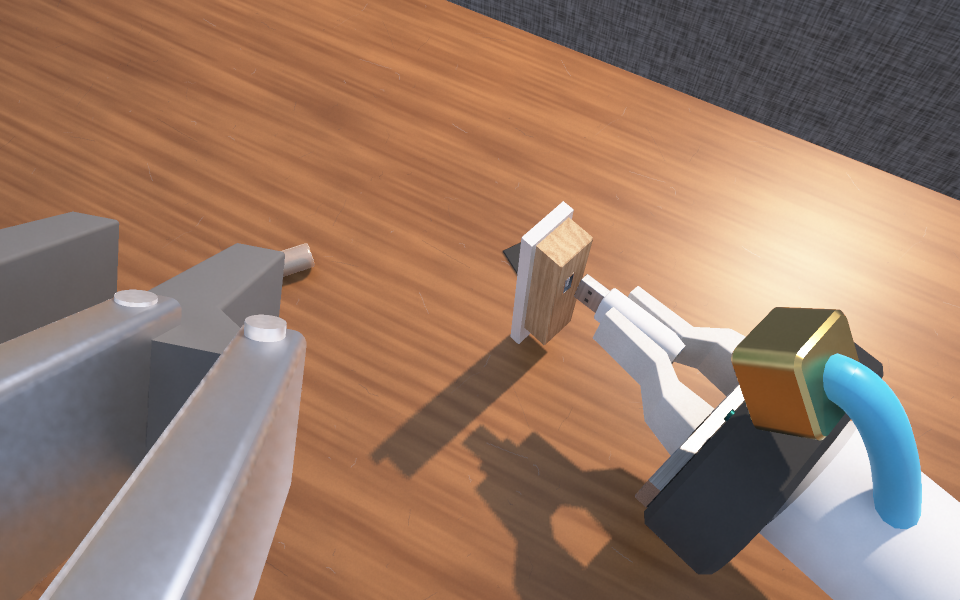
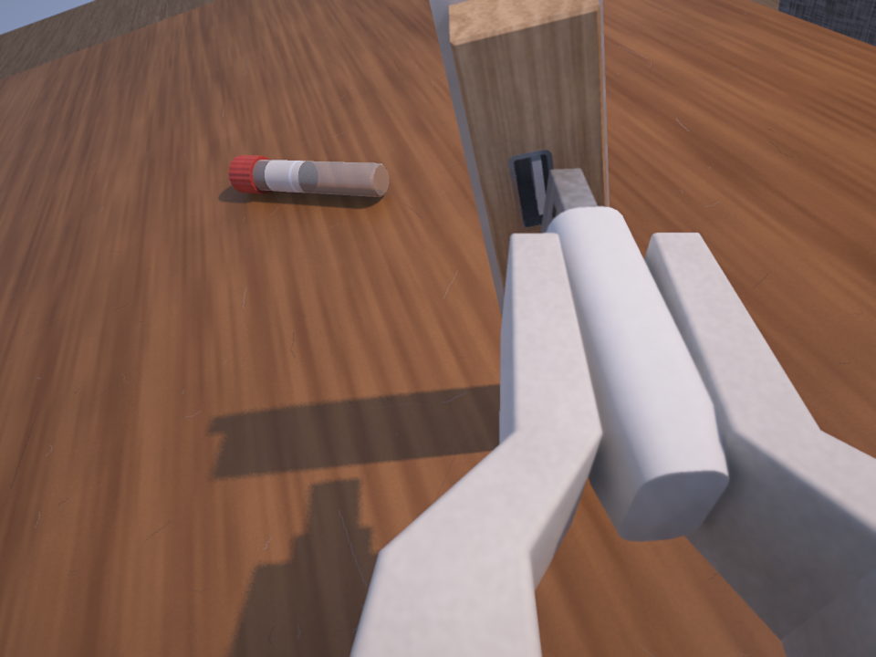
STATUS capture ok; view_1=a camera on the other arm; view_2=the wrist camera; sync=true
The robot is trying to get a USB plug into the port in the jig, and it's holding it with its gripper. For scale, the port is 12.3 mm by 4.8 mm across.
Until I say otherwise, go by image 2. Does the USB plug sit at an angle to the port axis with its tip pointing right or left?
left

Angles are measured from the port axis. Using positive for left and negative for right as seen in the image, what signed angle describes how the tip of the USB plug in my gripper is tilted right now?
4°

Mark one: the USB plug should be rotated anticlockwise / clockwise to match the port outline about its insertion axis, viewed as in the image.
anticlockwise

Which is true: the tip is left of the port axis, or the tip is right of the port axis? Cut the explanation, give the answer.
right

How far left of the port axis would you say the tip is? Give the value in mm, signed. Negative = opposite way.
-3

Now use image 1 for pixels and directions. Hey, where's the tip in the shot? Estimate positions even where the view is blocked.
[580, 285]

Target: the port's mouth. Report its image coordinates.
[568, 283]

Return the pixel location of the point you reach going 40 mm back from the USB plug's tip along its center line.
[660, 345]

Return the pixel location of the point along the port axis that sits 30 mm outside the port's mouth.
[624, 332]

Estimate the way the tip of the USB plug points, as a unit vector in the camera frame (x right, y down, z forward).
[-0.75, -0.60, 0.28]

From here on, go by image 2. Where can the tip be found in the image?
[559, 204]

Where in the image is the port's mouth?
[534, 192]

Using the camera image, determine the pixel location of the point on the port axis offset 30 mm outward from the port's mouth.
[563, 340]

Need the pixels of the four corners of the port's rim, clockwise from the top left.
[513, 160], [546, 153], [554, 222], [524, 227]

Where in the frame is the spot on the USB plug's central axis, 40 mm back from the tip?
[644, 436]

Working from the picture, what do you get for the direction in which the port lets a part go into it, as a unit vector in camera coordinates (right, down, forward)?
[0.00, -0.73, 0.69]

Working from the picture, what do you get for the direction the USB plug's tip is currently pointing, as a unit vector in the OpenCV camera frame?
[-0.06, -0.71, 0.70]

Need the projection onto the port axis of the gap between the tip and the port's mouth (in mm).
4 mm

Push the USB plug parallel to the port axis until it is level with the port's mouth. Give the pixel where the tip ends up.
[555, 190]

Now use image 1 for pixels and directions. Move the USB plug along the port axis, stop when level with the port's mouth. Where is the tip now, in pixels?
[573, 279]
